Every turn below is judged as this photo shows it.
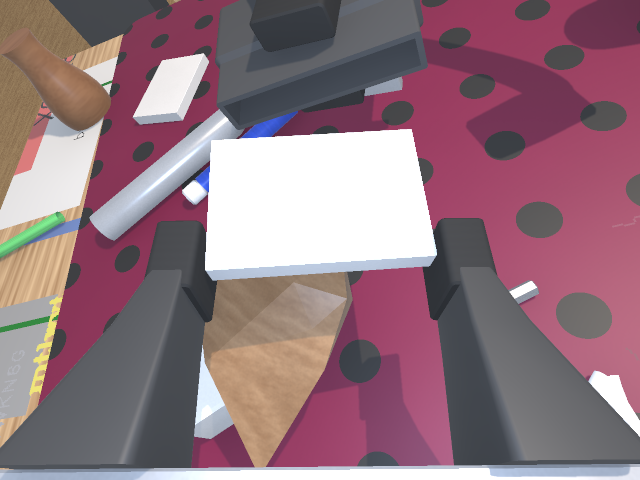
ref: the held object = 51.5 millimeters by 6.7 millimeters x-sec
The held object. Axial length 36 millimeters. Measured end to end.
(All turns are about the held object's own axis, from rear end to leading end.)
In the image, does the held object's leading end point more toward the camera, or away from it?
Away
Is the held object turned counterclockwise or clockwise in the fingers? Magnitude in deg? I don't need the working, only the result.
Clockwise, 0.2°
